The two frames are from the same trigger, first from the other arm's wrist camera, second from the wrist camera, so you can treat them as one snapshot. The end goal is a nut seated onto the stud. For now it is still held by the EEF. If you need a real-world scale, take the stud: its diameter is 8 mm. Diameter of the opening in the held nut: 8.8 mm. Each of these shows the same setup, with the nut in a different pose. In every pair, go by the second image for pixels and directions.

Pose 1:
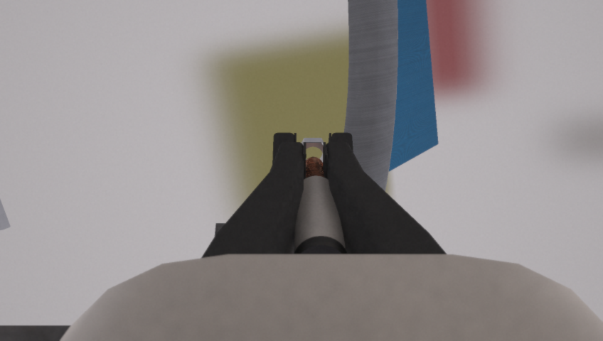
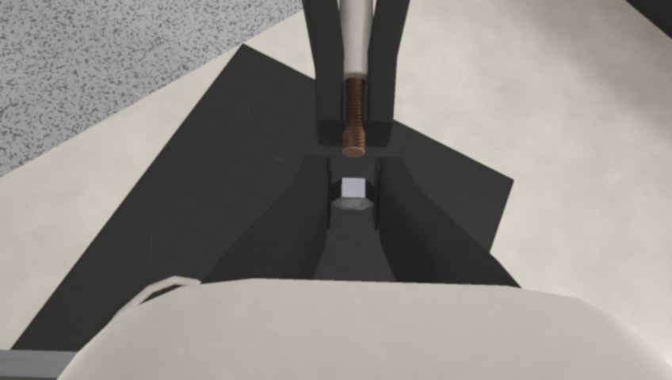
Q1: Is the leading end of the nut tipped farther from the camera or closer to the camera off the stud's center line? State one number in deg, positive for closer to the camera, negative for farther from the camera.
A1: 0
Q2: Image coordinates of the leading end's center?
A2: [353, 184]
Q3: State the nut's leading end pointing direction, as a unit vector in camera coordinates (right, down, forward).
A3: [0.03, -0.94, 0.34]
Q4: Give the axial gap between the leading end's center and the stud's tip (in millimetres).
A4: 11.5 mm

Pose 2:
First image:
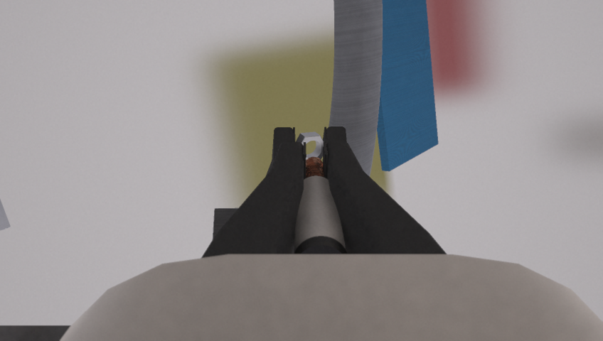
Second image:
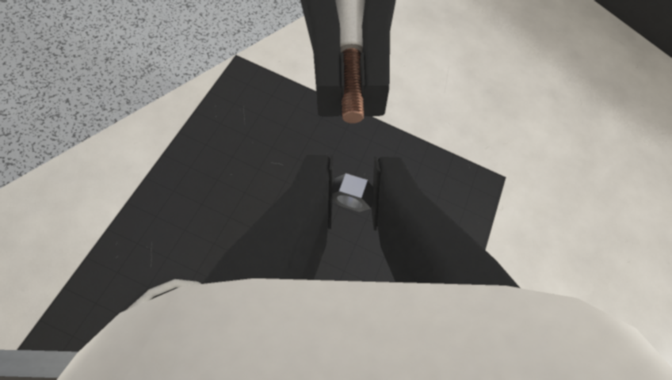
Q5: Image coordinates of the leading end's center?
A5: [355, 184]
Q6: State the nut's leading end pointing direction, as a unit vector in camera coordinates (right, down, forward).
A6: [0.32, -0.87, 0.37]
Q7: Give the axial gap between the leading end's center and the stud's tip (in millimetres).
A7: 26.9 mm

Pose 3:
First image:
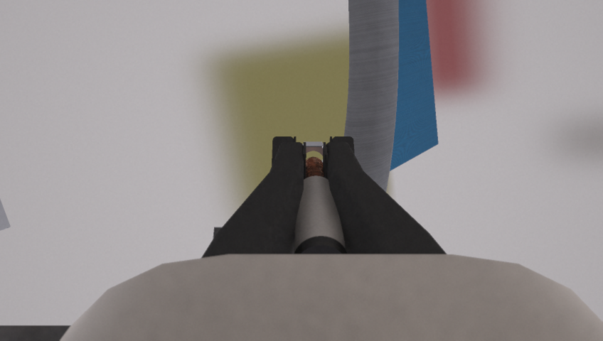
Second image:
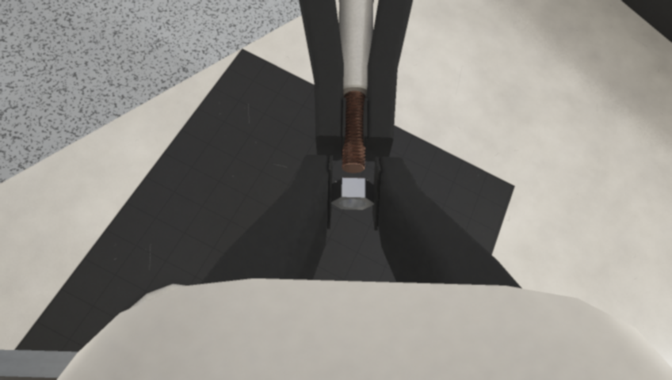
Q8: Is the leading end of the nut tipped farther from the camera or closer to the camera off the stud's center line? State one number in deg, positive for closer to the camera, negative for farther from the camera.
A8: 0
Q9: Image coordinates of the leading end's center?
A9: [353, 184]
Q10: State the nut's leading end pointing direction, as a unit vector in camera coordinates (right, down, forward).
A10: [0.03, -0.94, 0.34]
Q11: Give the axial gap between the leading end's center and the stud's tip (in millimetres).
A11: 5.6 mm

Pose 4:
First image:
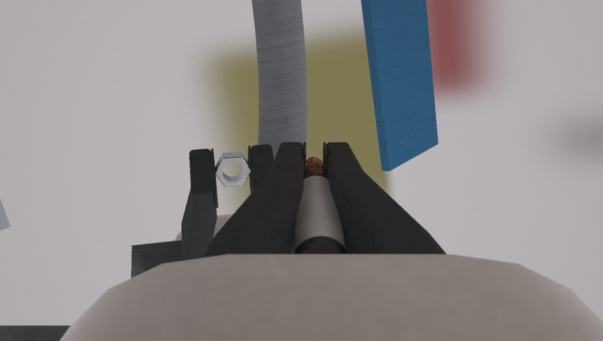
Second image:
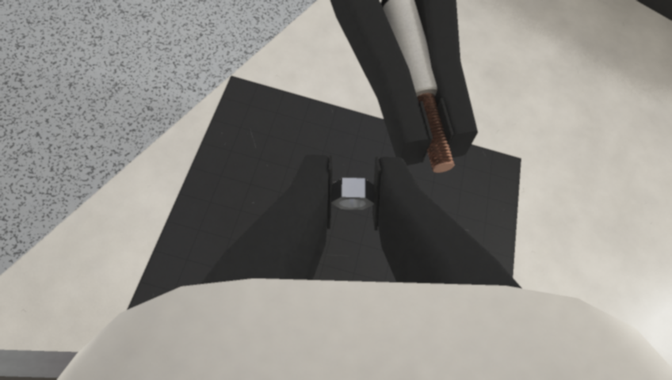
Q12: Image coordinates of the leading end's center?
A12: [353, 184]
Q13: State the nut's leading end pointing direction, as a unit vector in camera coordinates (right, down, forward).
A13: [0.03, -0.94, 0.34]
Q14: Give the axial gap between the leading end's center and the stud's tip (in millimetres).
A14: 1.6 mm
